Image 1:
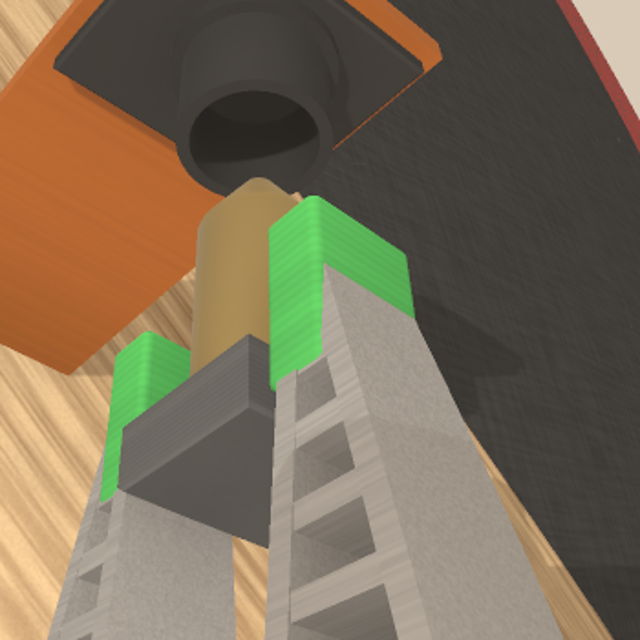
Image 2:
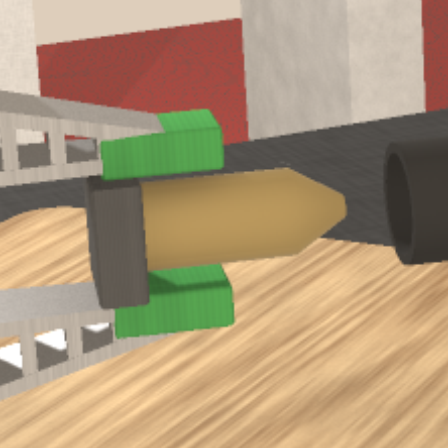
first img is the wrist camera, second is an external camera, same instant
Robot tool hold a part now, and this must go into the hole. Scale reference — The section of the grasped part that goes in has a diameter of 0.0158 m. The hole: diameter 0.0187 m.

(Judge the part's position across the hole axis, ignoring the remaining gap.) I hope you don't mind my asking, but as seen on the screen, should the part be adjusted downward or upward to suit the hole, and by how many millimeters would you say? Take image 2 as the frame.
Downward, 0.6 mm
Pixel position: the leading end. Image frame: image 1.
(258, 189)
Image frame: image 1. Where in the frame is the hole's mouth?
(254, 143)
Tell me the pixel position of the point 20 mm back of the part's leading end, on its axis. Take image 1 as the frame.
(259, 300)
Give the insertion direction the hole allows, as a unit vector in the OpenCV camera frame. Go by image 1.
[0.01, -0.77, 0.64]
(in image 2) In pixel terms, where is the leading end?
(343, 205)
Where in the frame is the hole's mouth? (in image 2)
(398, 203)
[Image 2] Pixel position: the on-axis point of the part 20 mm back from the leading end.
(234, 217)
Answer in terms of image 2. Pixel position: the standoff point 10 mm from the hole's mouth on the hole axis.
(345, 209)
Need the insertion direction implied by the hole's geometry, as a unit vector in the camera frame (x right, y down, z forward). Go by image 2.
[0.99, -0.09, 0.13]
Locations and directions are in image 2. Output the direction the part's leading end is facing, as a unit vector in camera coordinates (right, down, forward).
[0.99, -0.09, 0.13]
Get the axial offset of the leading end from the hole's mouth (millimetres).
10.3 mm
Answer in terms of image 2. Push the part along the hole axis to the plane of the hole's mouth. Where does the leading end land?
(398, 200)
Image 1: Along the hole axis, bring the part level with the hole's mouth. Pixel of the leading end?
(258, 140)
